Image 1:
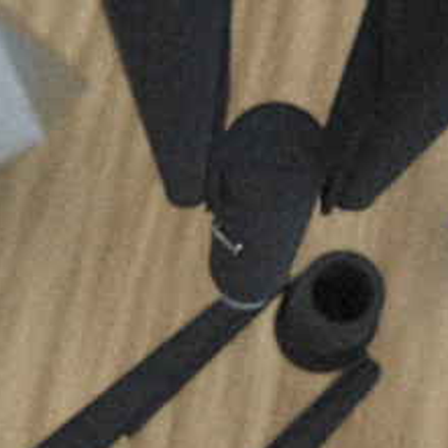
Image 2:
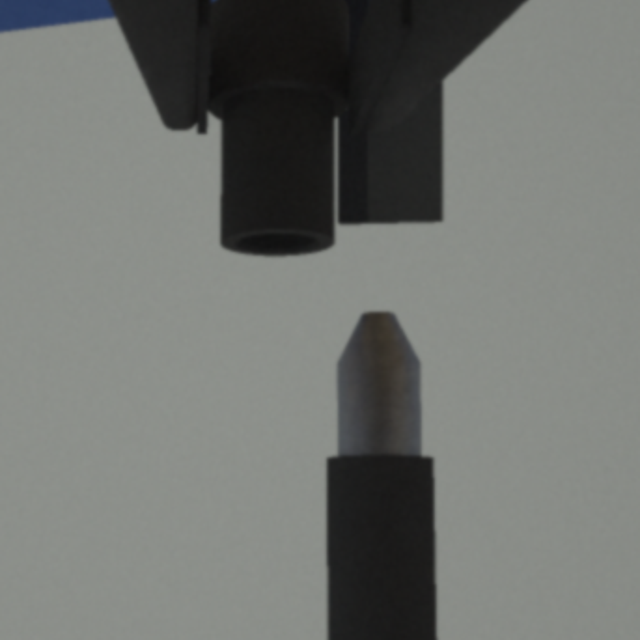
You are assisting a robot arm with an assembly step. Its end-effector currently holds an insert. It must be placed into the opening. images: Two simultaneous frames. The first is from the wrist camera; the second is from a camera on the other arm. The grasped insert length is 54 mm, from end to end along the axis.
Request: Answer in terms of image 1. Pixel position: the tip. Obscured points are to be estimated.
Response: (243, 286)
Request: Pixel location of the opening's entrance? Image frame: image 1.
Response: (341, 292)
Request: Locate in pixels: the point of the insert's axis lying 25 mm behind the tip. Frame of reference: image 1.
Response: (255, 238)
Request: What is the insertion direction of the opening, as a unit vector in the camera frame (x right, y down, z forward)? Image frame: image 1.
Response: [0.03, 0.07, 1.00]
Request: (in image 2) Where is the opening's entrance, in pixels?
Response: (277, 243)
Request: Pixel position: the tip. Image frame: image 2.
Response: (377, 314)
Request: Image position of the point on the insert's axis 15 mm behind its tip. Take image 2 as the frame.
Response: (379, 475)
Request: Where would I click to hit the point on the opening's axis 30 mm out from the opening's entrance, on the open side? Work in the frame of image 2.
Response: (277, 537)
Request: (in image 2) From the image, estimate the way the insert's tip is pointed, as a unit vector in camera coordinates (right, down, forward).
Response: [0.01, -0.99, 0.13]
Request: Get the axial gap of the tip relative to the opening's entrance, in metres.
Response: 0.0092 m
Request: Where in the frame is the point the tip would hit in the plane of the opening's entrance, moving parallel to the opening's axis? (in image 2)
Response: (376, 217)
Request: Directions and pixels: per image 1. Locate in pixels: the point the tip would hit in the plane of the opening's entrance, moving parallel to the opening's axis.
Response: (240, 301)
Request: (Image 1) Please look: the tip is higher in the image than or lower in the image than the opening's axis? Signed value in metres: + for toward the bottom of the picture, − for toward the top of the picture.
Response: 0.0011
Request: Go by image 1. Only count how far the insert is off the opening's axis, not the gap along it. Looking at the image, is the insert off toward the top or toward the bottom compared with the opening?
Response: It's off toward the bottom of the image.
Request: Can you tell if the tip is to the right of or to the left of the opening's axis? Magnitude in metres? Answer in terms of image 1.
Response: left, 0.0136 m
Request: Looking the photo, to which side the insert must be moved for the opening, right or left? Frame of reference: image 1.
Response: Right
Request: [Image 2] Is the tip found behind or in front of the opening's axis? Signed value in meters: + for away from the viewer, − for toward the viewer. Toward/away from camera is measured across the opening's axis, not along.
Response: -0.0095
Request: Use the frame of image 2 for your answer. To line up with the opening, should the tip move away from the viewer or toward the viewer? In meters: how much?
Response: away, 0.0095 m
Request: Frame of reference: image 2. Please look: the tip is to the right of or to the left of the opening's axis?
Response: right
